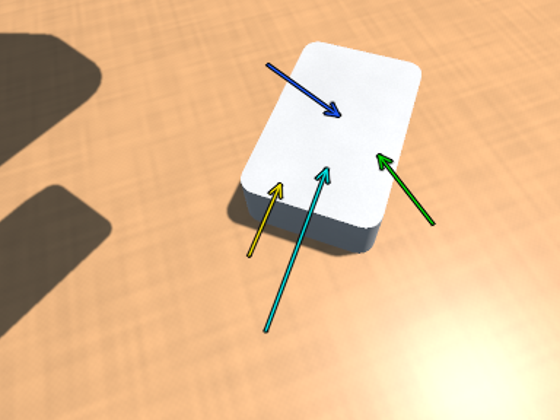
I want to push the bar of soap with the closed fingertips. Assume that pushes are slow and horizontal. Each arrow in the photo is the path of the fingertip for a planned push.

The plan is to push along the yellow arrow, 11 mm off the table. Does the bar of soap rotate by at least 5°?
Yes
